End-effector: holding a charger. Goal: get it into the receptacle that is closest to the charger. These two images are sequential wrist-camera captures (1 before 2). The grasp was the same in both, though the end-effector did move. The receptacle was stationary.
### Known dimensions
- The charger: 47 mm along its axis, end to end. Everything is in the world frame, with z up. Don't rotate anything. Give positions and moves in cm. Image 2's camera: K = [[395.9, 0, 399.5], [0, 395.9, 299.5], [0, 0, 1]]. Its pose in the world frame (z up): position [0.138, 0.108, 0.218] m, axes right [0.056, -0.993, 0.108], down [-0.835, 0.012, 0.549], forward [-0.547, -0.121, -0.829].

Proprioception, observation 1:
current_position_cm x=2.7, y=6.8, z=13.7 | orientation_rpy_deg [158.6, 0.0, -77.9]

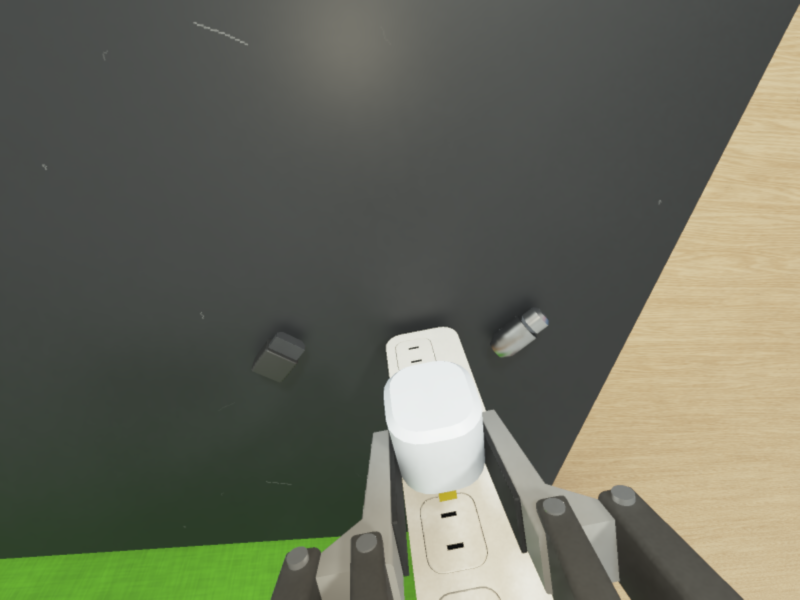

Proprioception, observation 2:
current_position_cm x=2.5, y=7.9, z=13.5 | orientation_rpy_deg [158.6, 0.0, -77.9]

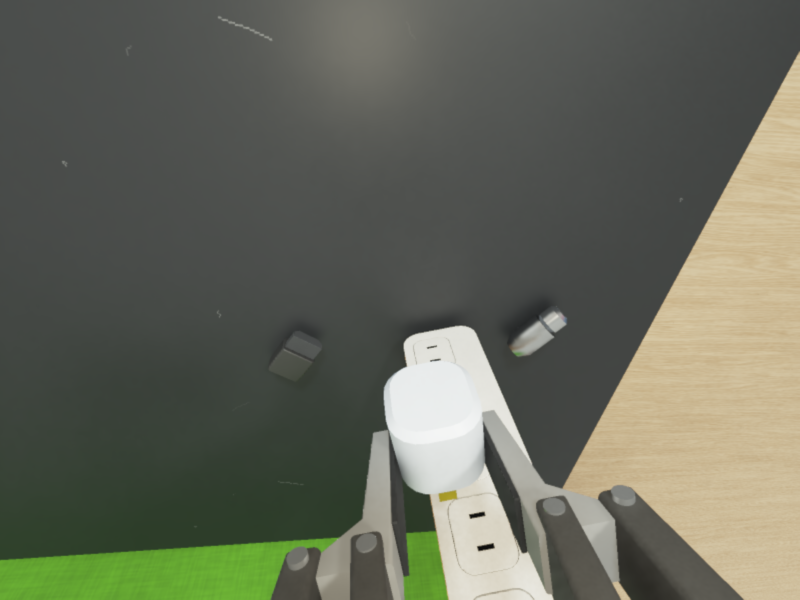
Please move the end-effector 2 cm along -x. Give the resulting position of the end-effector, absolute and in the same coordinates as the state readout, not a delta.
x=0.5, y=7.9, z=13.5
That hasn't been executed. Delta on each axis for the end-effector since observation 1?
x=-0.2, y=1.1, z=-0.2
